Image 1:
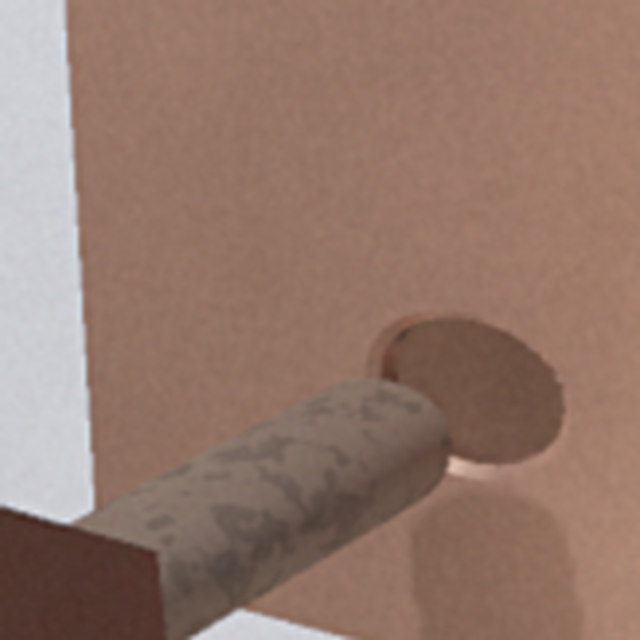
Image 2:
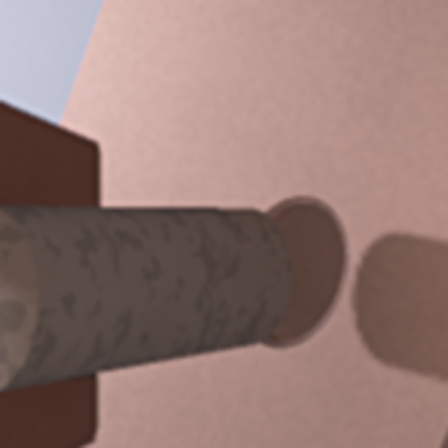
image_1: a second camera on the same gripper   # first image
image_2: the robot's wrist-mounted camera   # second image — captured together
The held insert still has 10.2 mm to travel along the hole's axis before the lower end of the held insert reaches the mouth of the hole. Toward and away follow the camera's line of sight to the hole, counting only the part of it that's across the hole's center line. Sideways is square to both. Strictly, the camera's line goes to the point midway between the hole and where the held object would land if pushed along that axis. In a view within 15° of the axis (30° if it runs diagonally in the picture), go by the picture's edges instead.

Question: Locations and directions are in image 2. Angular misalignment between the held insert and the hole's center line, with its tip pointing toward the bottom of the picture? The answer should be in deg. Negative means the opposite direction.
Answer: 0.0

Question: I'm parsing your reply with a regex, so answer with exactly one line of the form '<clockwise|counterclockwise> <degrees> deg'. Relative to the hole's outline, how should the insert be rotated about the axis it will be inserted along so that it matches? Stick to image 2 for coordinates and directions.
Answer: clockwise 21.2 deg

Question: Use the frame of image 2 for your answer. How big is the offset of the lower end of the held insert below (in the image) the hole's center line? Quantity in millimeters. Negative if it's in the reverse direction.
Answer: 0.0
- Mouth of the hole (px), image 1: [464, 395]
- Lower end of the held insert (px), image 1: [367, 447]
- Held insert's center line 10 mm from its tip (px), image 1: [264, 505]
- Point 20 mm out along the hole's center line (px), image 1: [268, 505]
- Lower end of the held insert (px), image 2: [247, 276]
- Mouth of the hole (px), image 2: [290, 272]
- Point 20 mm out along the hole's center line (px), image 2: [203, 279]
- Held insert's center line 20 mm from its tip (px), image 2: [148, 285]
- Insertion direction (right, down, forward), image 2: [0.41, 0.01, 0.91]
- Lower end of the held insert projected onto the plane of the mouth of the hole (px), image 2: [289, 273]
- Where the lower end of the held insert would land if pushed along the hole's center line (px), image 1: [463, 394]

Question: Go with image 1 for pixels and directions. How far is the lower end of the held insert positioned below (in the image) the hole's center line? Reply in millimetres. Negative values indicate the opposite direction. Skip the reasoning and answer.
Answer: -0.1
